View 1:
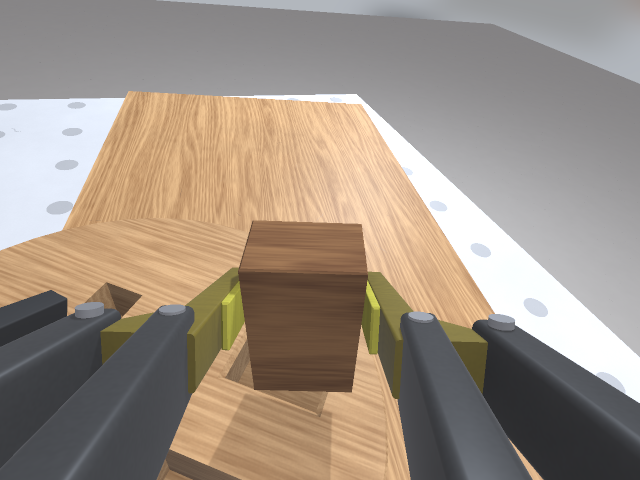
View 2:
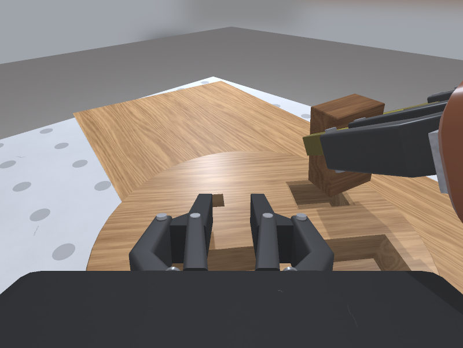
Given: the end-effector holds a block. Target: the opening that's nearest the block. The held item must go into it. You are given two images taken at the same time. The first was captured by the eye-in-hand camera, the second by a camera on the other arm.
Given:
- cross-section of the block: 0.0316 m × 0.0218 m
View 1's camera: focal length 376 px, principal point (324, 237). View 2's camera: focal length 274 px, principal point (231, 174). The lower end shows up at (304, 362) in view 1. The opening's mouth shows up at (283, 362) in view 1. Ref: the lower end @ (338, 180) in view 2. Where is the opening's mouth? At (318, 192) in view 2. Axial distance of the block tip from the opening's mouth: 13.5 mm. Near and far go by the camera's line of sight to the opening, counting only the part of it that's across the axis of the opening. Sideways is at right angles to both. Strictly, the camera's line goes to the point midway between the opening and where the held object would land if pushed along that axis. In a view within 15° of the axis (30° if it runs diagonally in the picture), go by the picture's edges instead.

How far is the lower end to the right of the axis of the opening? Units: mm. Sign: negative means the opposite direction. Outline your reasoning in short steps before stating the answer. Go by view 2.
Lower end at (338, 180), opening at (318, 192)
Gap along the axis ≈ 13.5 mm
Pushed straight in, it lands at (334, 196)
Its miss has a component of 16.0 px to the right
Scale that way ≈ 1.53 px/mm
Offset = 16.0 / 1.53 = 10.5 mm
So: 10.5
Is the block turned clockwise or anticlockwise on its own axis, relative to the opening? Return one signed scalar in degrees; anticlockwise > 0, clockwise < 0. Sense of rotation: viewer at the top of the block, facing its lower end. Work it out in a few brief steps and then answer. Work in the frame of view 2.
Across its lower end, its midline runs from (319, 188) to (357, 173)
Matched to the opening, that would run from (315, 184) to (361, 177)
So it's rolled about 17° anticlockwise
So: 17
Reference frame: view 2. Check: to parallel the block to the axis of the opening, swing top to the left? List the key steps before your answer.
Lower end at (338, 180)
50 mm back along its center line: (346, 108)
If it were straight, that would be at (358, 108)
The difference has a component of 12.2 px to the left
At about 1.93 px/mm, that's 12.2 / 1.93 = 6.3 mm
Its top leans asin(6.3 / 50) = 7° that way, so its lower end points to the right
So: no
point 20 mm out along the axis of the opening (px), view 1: (286, 331)
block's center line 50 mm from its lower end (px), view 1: (305, 250)
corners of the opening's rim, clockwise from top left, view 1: (255, 321), (336, 350), (316, 410), (224, 375)
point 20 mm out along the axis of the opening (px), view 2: (324, 169)
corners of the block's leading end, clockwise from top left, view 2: (309, 180), (345, 166), (369, 181), (329, 197)
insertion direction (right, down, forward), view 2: [0.00, 0.81, 0.59]
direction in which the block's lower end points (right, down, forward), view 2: [0.13, 0.82, 0.56]
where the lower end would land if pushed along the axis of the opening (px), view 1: (301, 381)
